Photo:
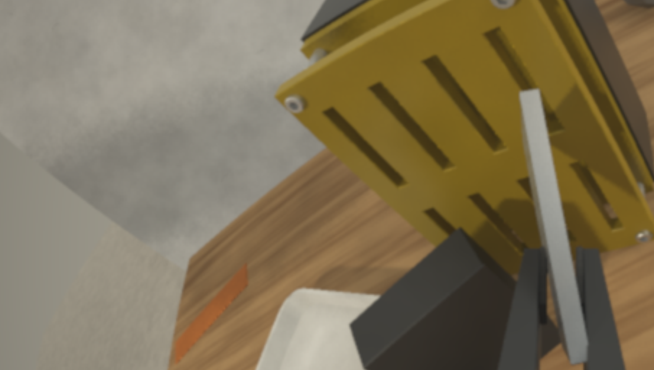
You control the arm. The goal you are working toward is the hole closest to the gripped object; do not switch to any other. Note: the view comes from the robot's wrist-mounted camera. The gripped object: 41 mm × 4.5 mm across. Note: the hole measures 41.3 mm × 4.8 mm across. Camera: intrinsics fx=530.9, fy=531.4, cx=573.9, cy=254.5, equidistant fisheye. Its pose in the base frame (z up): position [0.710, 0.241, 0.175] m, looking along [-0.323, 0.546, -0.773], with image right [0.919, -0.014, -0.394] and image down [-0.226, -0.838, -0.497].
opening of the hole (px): (526, 85)
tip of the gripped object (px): (529, 118)
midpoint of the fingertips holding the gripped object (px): (561, 257)
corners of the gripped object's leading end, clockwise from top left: (519, 91), (538, 88), (537, 138), (522, 141)
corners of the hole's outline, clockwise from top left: (483, 34), (499, 27), (564, 130), (549, 134)
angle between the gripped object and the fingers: 31°
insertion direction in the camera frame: [-0.01, -0.84, 0.55]
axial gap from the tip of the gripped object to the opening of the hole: 13.7 mm
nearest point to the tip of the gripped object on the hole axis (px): (524, 117)
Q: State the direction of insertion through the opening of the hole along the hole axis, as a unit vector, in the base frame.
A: [0.00, 1.00, 0.00]
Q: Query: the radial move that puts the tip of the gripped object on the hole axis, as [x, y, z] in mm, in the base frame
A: [-1.0, 0.0, 1.0]
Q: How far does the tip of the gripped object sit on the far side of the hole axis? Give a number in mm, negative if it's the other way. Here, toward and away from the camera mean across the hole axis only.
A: 0.4
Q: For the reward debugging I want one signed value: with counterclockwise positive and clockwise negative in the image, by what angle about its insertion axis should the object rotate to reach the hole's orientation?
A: 24°
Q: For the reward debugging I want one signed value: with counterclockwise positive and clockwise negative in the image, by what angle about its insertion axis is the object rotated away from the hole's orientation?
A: -24°
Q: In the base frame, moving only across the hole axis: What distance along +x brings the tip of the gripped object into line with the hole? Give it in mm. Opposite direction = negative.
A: -1.0
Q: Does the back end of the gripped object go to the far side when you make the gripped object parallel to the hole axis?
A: no
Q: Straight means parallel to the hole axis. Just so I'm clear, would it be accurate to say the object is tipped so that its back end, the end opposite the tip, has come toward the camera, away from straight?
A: No
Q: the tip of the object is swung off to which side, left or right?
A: left
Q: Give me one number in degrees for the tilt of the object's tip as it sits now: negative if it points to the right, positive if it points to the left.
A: +14°
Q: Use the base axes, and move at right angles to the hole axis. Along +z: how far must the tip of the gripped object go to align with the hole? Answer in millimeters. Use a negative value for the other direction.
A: 1.0
